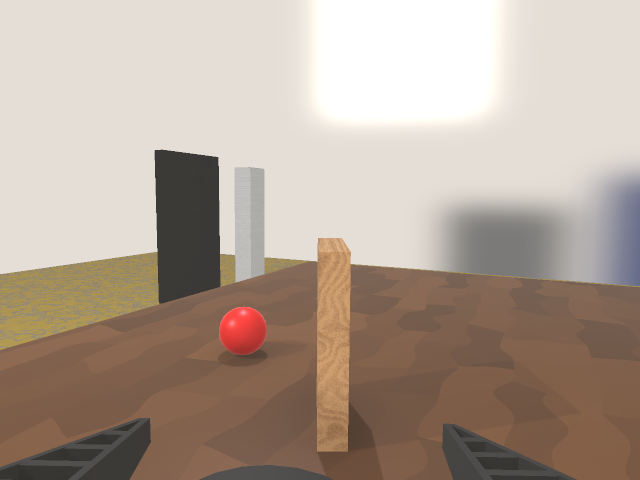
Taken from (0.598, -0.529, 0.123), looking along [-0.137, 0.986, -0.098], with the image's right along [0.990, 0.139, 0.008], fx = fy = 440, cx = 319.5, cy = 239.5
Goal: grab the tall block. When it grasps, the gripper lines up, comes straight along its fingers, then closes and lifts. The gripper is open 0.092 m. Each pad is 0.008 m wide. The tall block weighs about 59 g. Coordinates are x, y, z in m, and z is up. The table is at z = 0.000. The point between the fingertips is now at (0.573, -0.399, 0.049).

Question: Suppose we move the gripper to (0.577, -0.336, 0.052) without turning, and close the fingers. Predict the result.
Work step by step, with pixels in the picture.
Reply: Open fingertips: (232, 351) and (434, 354)
Their height above the table: 0.052 m
Way in: clear.
Between the pads: nothing. They close 0.008 m short of it.
Answer: The fingers miss it, and close on air.

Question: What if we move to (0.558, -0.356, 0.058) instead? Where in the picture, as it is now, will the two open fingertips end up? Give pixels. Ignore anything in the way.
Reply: (169, 351) and (391, 354)

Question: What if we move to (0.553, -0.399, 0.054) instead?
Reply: (92, 410) and (379, 415)

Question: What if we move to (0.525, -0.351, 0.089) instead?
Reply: (102, 274) and (316, 277)

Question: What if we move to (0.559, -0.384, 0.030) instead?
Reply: (138, 455) and (395, 460)

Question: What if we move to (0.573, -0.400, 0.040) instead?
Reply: (150, 457) and (441, 463)
